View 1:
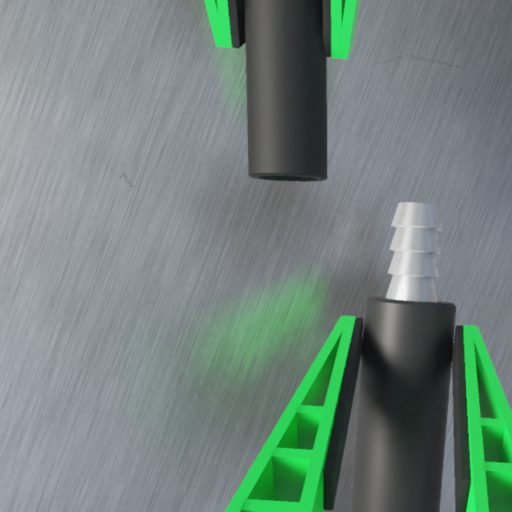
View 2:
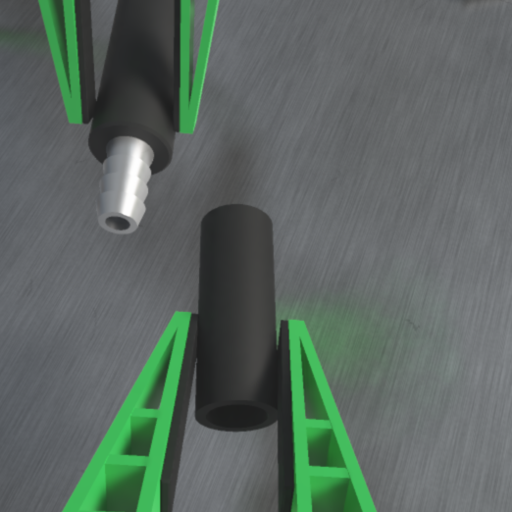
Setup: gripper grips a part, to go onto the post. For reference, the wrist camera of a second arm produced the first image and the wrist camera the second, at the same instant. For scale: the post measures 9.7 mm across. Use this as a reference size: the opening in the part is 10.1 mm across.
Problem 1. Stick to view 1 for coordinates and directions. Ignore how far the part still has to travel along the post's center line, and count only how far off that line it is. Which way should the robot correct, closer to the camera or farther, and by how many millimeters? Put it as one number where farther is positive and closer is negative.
+3.3 mm
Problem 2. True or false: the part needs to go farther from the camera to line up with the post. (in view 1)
True
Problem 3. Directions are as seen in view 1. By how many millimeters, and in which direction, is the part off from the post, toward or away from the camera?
3.3 mm toward the camera
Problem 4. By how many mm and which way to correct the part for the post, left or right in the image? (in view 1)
23.7 mm right
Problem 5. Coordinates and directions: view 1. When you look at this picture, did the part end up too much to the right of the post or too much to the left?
left
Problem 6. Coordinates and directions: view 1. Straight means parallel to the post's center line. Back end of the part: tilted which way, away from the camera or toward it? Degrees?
Toward the camera, 3°
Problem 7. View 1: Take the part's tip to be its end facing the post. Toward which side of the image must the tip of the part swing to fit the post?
Left
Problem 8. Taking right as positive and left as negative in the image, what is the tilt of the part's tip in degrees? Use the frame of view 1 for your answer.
4°
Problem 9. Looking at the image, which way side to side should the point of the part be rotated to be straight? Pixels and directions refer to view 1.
Left
